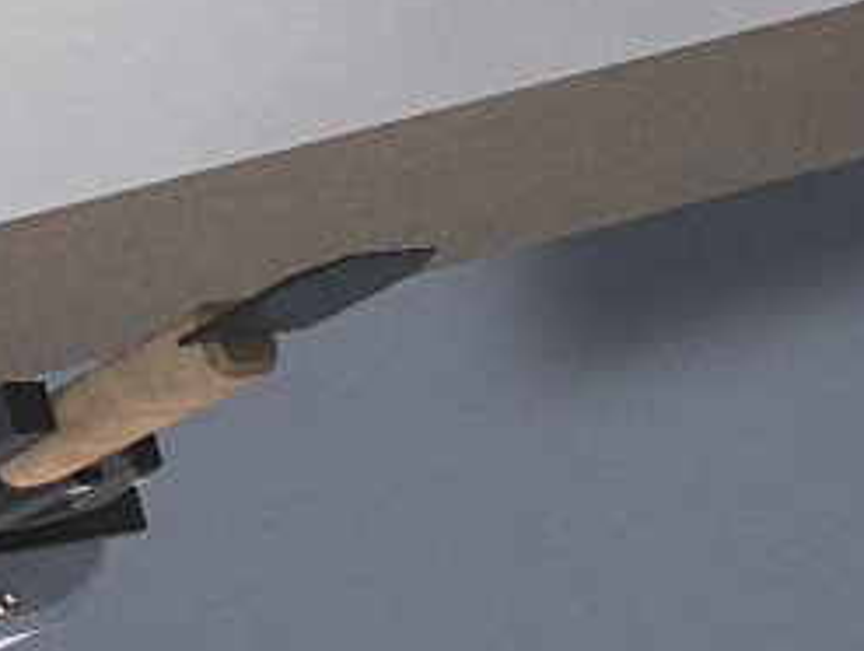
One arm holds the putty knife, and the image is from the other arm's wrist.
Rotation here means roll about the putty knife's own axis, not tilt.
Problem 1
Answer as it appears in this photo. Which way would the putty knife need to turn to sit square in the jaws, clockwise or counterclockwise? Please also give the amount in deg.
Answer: 5° clockwise

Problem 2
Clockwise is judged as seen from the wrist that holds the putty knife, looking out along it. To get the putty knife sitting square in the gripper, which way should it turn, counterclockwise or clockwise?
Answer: counterclockwise

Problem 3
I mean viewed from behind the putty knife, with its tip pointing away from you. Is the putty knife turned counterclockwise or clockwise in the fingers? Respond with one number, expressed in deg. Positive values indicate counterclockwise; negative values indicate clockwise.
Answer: -5
